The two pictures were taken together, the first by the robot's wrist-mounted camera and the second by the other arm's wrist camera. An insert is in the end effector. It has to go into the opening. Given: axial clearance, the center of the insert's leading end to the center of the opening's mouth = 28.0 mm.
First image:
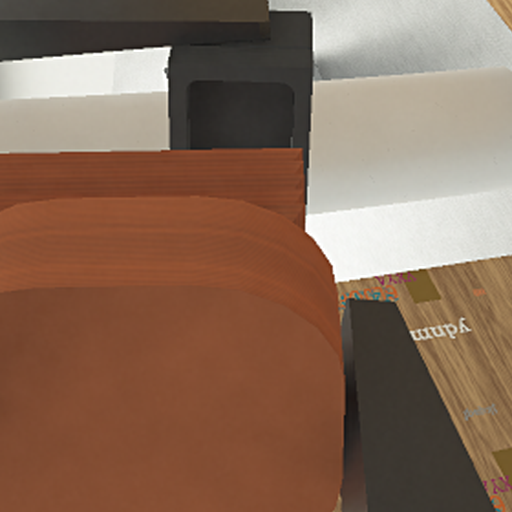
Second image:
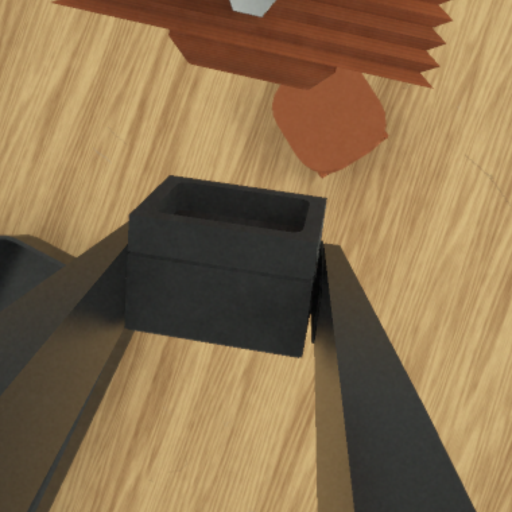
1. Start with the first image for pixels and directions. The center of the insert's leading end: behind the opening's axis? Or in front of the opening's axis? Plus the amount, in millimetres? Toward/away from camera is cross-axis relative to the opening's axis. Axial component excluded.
4 mm behind

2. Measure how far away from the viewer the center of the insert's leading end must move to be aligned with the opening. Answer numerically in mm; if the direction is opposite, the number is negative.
-4

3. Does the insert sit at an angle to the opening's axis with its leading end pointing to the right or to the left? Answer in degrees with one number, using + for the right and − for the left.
-2.2

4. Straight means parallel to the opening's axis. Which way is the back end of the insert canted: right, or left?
It's canted right.

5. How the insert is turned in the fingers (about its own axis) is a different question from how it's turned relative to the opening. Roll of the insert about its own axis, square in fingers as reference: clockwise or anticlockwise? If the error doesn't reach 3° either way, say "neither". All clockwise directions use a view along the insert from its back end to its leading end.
Anticlockwise

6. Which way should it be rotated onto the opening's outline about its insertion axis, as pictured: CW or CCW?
CW

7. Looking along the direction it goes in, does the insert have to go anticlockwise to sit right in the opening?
No

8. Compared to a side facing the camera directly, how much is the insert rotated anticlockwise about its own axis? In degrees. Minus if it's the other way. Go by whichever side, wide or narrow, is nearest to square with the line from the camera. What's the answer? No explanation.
10.0

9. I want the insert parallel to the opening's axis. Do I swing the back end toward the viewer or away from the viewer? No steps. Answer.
Toward
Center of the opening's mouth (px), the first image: [239, 147]
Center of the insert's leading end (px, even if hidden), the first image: [160, 252]
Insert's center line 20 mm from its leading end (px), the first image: [148, 349]
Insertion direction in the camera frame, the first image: [0.03, -0.49, 0.87]
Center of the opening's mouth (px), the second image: [236, 205]
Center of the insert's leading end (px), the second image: [252, 72]
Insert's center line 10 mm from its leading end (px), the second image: [264, 11]
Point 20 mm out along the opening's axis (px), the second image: [245, 105]
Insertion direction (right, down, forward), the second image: [-0.11, 0.94, 0.31]
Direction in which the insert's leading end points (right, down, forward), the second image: [-0.21, 0.93, 0.29]
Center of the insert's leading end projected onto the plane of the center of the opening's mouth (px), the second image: [237, 227]
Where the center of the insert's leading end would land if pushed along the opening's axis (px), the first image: [178, 157]
